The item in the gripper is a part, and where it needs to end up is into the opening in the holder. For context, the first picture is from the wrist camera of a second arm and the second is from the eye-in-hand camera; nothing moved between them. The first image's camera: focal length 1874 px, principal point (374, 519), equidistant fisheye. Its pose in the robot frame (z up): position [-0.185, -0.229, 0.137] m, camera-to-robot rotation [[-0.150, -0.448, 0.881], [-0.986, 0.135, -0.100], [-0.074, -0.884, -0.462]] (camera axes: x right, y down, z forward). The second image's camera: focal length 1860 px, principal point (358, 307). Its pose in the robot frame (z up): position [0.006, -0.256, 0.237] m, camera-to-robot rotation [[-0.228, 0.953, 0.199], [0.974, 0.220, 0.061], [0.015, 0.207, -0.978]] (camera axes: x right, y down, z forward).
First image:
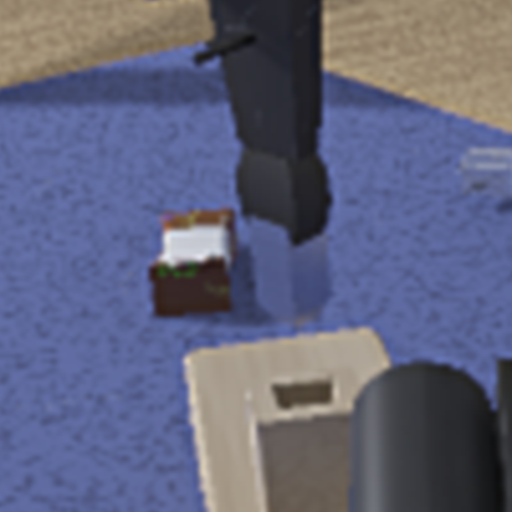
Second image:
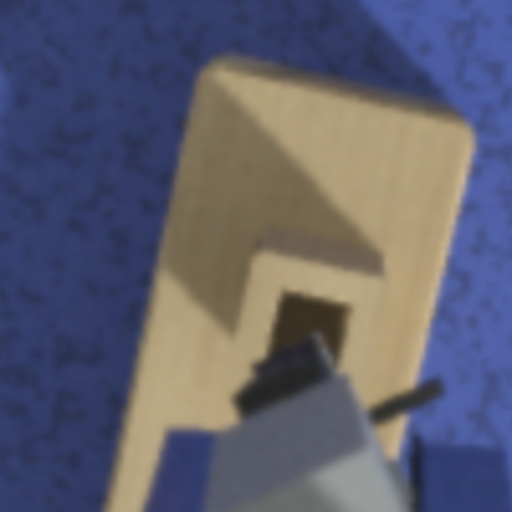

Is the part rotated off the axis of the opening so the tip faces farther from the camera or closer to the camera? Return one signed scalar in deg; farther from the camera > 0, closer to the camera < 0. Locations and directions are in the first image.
+6

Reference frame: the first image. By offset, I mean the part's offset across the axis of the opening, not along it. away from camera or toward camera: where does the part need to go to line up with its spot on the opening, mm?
toward camera, 2.3 mm
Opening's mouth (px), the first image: (305, 393)
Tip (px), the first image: (296, 317)
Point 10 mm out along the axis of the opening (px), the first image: (298, 326)
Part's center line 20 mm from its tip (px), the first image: (282, 183)
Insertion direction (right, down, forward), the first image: [0.07, 0.88, 0.46]
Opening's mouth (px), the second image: (308, 331)
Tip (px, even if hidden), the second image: (302, 373)
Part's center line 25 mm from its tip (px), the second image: (307, 412)
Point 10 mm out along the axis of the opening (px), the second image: (307, 352)
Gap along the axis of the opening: 10.4 mm
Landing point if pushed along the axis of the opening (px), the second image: (303, 350)
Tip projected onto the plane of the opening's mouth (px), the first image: (303, 387)

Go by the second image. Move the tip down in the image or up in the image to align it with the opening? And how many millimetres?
2.2 mm up

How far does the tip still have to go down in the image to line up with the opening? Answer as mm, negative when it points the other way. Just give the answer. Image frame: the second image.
-2.2
